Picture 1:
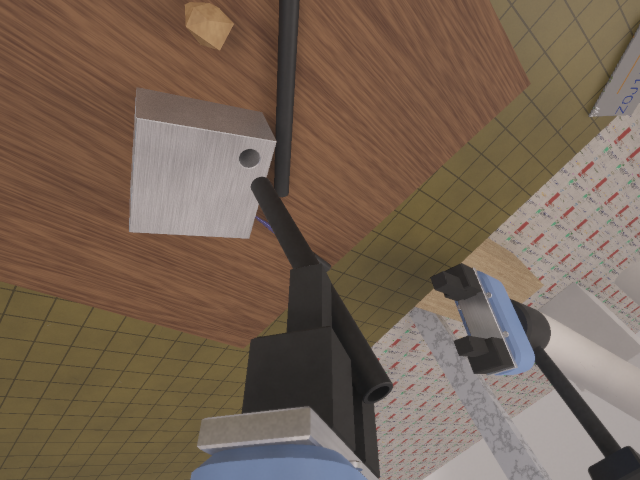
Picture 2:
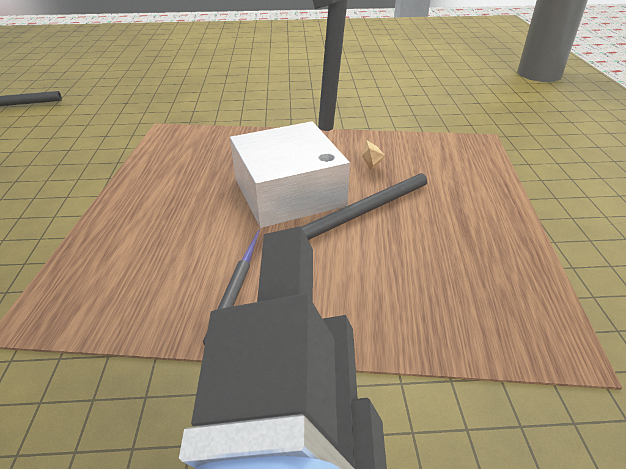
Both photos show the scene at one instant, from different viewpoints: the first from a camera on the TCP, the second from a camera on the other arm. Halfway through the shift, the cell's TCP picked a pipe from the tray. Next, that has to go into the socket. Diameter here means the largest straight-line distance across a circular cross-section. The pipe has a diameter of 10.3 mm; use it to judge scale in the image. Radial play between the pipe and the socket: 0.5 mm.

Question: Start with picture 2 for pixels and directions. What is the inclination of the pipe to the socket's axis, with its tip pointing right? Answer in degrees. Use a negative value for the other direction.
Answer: -4.4
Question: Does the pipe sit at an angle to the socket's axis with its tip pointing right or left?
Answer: Left
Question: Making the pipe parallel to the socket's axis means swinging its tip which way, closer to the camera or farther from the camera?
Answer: Closer
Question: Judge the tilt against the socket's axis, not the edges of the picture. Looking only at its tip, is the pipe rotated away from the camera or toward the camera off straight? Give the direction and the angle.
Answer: Away from the camera, 2.4°
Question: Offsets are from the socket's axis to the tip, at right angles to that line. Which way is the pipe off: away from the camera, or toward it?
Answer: toward
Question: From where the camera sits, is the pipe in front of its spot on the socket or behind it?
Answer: in front
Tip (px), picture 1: (260, 185)
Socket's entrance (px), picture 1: (249, 158)
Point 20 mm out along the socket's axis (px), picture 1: (257, 178)
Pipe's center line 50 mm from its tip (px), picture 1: (295, 246)
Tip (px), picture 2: (325, 127)
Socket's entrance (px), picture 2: (326, 157)
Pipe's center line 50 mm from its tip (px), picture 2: (333, 50)
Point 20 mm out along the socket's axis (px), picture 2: (326, 131)
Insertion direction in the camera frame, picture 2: [0.00, 0.76, 0.65]
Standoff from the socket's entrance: 24 mm
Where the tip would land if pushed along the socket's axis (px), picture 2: (325, 158)
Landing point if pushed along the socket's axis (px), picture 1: (251, 161)
